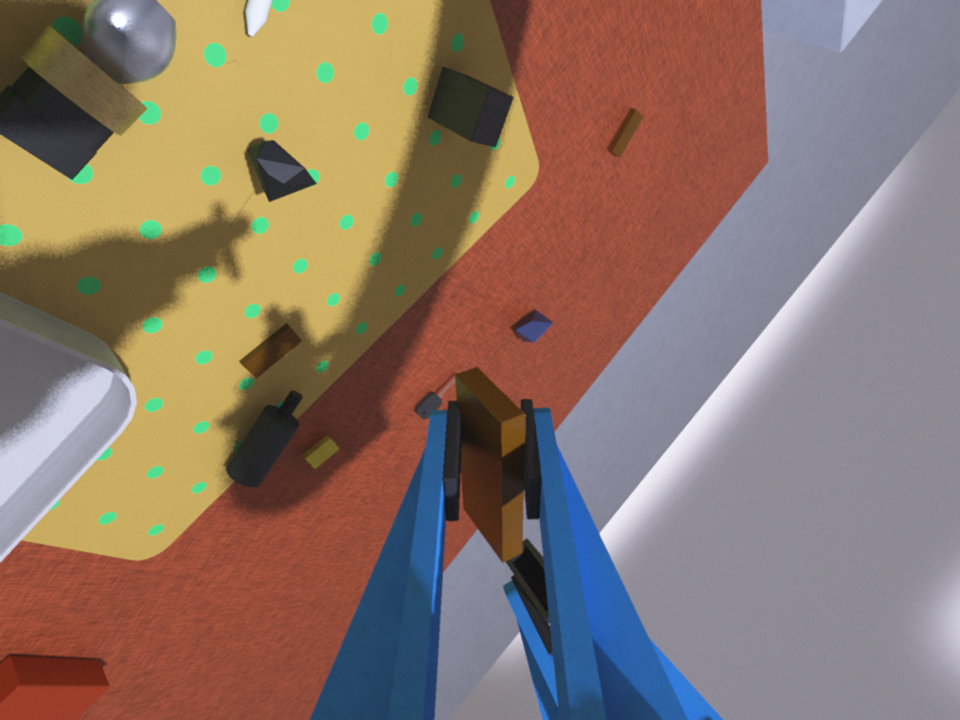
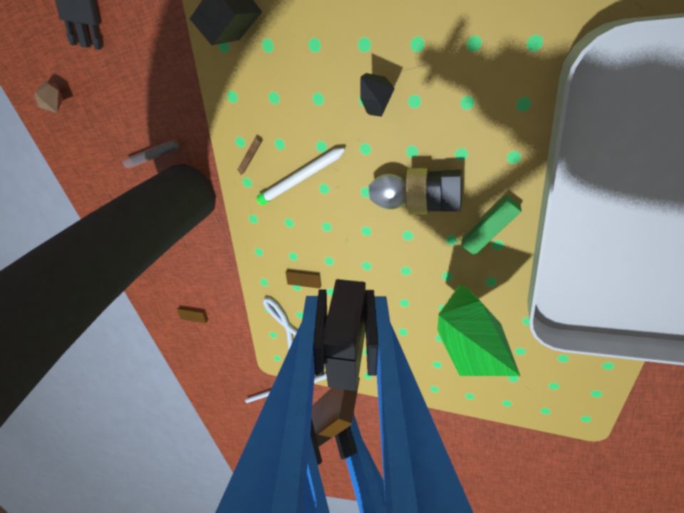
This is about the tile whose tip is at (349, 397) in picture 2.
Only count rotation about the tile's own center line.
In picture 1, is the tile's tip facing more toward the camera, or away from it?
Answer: Away
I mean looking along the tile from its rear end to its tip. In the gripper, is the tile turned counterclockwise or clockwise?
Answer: Counterclockwise
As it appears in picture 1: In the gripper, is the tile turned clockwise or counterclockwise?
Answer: Counterclockwise
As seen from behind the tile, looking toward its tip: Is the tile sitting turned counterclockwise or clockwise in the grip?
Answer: Counterclockwise
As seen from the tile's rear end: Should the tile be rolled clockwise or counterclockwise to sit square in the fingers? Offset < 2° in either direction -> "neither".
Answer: Clockwise
